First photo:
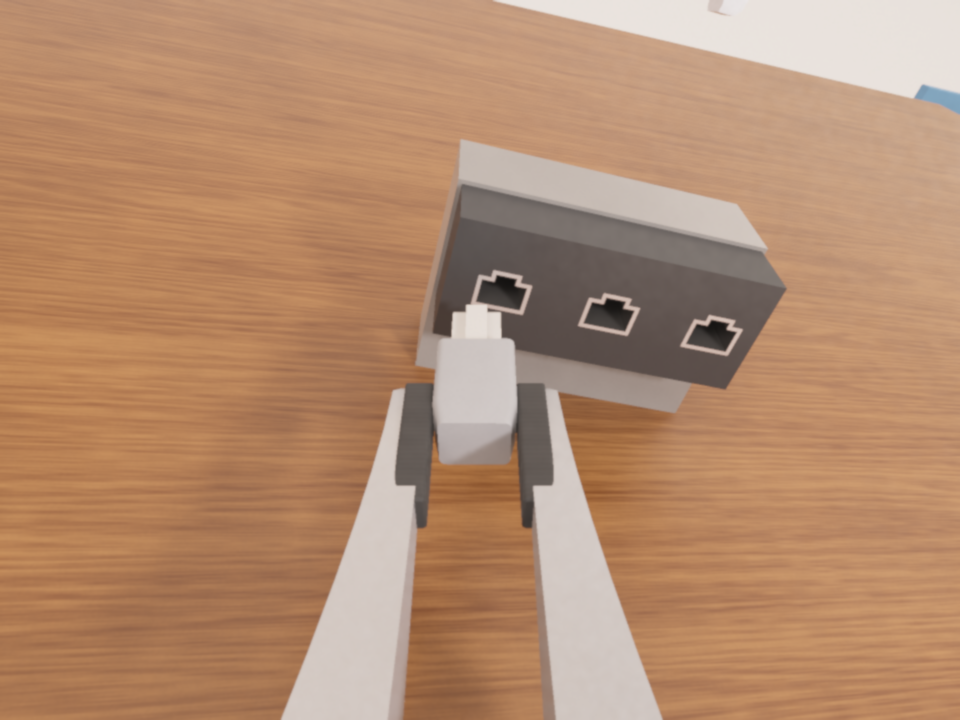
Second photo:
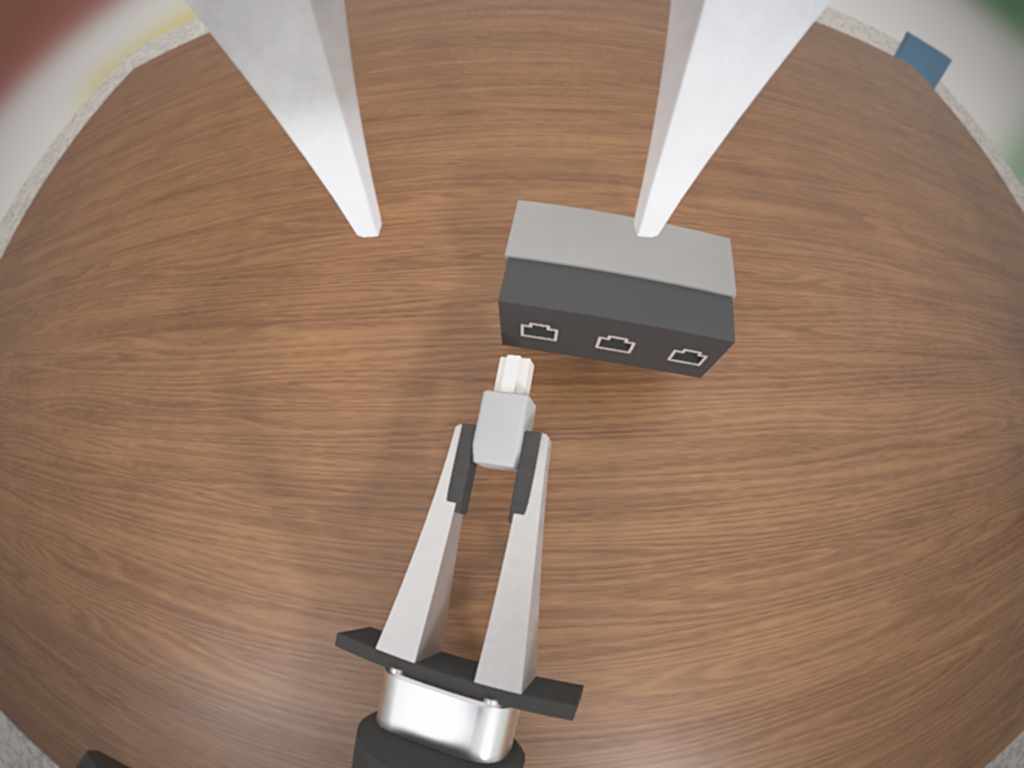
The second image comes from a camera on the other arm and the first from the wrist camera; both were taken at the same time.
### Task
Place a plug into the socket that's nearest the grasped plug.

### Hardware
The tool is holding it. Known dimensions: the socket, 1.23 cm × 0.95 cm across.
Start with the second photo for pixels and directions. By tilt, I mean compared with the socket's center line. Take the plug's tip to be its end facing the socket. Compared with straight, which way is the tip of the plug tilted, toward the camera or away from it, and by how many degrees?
Toward the camera, 2°
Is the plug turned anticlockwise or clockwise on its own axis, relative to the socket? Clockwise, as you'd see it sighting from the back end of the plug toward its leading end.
Anticlockwise
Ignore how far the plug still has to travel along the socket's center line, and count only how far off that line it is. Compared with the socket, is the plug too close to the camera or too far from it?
Too far
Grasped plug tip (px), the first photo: [476, 322]
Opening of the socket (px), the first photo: [501, 295]
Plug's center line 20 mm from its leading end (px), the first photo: [475, 375]
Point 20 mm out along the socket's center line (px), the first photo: [503, 339]
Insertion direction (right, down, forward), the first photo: [0.00, -0.62, 0.79]
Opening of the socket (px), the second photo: [539, 332]
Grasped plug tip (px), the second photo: [517, 360]
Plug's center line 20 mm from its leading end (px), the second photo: [508, 410]
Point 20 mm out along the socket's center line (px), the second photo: [530, 379]
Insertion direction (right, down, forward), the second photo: [0.18, -0.92, 0.35]
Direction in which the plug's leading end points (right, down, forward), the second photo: [0.18, -0.93, 0.31]
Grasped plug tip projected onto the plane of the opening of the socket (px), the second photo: [523, 332]
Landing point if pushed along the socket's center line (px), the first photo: [476, 295]
